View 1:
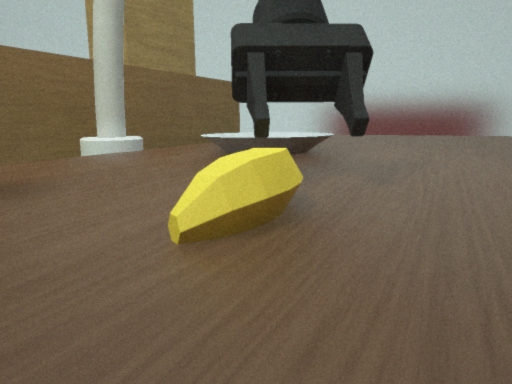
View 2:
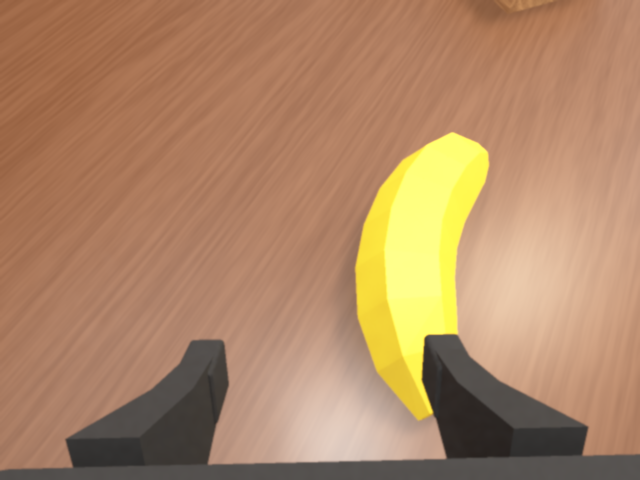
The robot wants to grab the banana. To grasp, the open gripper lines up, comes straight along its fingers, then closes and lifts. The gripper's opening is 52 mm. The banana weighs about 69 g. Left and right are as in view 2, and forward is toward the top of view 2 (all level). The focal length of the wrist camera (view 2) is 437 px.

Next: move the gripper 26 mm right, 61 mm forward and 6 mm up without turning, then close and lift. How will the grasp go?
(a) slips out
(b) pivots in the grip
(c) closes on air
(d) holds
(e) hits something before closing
c

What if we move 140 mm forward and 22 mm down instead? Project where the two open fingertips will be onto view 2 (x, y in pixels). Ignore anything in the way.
(268, 77) and (378, 74)

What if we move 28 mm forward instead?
(237, 269) and (410, 265)

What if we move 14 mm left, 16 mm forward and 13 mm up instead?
(167, 288) and (368, 283)

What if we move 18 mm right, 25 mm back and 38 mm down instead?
(298, 477) and (465, 473)
